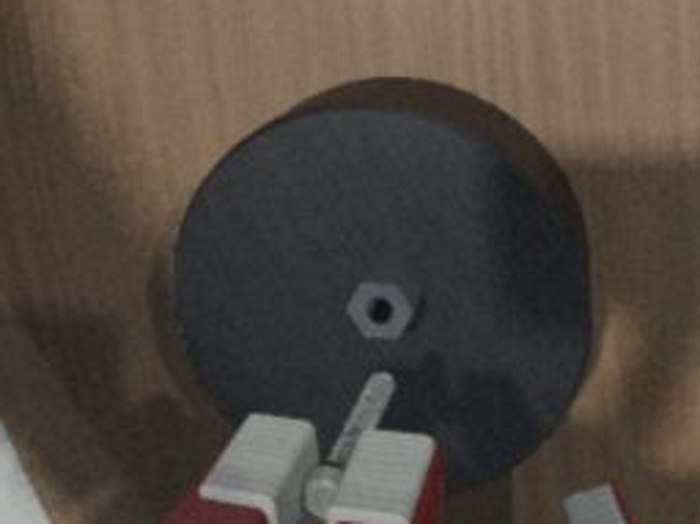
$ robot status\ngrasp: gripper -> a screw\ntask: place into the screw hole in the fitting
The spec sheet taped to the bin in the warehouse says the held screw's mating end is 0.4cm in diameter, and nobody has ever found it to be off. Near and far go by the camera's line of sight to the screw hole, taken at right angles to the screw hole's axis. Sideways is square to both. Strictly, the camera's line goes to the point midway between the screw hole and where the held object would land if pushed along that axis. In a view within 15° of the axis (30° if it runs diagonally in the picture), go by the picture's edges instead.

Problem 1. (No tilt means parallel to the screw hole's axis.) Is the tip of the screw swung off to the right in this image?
Yes.

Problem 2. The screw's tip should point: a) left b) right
a

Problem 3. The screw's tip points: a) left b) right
b

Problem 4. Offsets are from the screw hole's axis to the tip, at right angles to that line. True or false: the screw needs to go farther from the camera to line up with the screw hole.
False

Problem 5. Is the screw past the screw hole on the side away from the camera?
Yes

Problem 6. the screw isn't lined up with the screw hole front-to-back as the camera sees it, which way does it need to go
forward, toward the camera

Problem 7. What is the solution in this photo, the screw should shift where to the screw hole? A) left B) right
A

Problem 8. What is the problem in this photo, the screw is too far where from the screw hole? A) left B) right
B

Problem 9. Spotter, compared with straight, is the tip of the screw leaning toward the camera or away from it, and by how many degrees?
Toward the camera, 2.6°
